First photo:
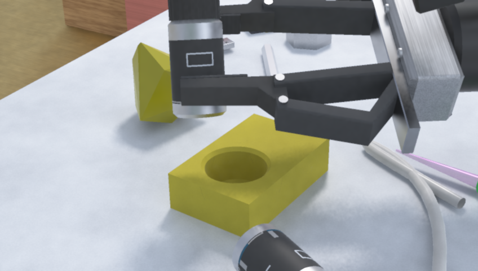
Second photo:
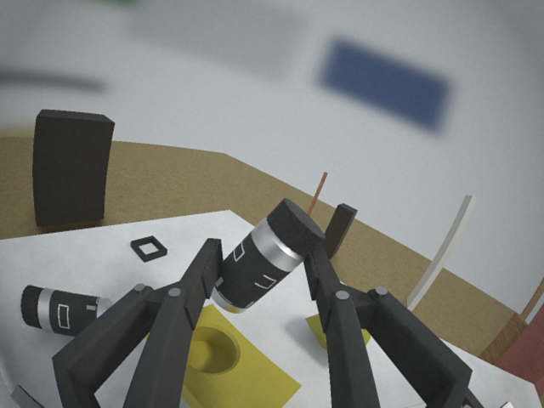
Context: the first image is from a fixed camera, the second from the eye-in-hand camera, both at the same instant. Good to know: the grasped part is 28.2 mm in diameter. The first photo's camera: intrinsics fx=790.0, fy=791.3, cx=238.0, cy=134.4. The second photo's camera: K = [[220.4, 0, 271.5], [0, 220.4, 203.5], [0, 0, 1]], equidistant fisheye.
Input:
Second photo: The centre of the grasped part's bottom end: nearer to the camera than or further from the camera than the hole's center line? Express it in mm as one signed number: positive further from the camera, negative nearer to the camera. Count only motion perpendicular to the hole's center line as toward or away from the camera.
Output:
+18
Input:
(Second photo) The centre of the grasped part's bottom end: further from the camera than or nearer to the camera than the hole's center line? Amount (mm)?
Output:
Further, 18 mm
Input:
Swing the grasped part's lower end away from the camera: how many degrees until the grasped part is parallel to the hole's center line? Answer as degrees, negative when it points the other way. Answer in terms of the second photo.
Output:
+2
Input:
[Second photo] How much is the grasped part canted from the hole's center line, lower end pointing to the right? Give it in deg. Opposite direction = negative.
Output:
-22
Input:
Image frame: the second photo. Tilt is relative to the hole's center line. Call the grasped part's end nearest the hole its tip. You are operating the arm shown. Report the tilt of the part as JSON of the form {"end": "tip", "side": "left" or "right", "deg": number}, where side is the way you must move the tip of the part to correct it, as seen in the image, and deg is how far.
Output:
{"end": "tip", "side": "right", "deg": 22}
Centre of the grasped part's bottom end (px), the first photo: [200, 115]
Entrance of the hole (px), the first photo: [236, 164]
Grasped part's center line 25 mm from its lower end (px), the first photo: [197, 67]
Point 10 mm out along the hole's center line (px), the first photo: [235, 148]
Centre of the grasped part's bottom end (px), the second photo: [226, 294]
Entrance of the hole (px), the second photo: [209, 346]
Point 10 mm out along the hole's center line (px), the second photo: [211, 338]
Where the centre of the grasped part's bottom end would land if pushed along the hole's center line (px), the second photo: [215, 325]
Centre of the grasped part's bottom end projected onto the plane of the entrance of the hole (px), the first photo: [202, 165]
